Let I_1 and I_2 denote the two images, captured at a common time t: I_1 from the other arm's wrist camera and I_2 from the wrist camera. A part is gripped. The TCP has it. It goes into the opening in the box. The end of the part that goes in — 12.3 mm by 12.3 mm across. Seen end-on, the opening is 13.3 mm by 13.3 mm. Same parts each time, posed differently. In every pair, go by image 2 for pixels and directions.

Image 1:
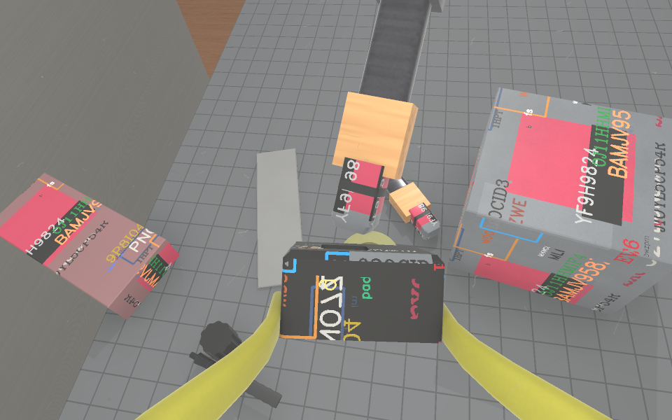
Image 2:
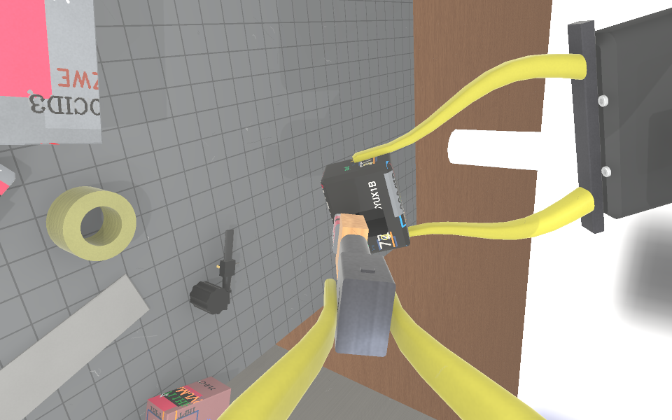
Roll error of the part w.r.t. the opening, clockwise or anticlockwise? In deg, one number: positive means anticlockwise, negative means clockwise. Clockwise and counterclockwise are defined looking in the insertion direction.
-22

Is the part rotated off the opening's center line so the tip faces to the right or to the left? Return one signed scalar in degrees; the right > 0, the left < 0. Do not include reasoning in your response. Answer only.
-5

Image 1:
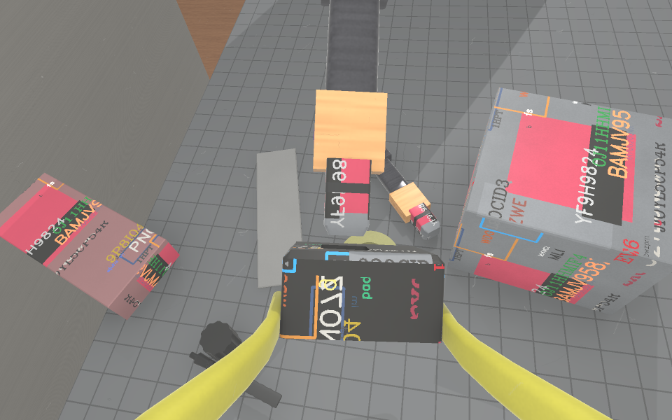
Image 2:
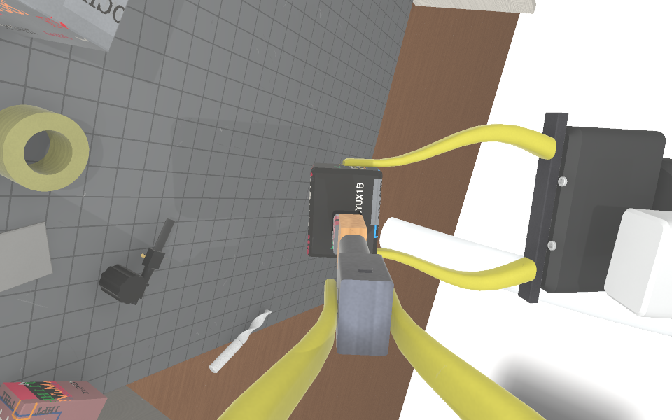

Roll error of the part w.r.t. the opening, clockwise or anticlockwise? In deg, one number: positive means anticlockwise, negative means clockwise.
0

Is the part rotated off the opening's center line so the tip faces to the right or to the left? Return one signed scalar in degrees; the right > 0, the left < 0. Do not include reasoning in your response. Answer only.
0

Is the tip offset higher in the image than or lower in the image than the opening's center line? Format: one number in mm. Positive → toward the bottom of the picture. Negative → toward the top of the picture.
0

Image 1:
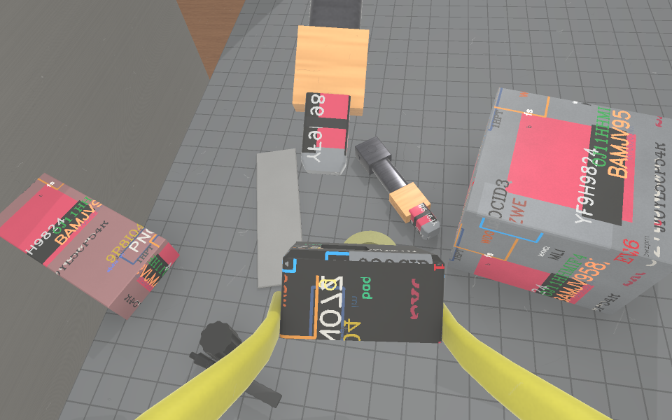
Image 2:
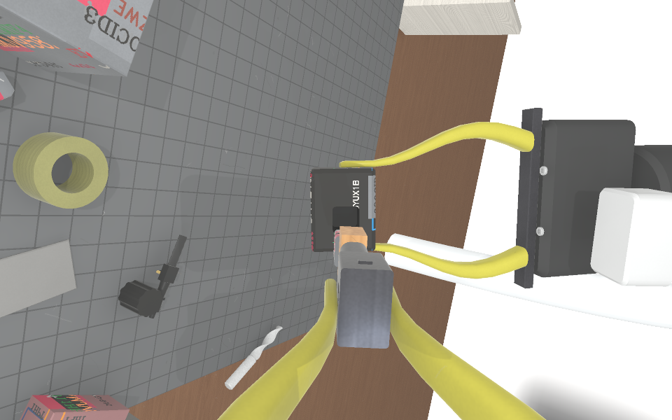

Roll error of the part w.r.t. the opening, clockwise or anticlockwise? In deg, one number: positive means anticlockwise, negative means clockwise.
-4

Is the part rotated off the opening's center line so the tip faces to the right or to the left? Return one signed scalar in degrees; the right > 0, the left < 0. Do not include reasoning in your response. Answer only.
0

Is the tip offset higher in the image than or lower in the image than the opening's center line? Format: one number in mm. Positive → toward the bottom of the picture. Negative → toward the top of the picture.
7
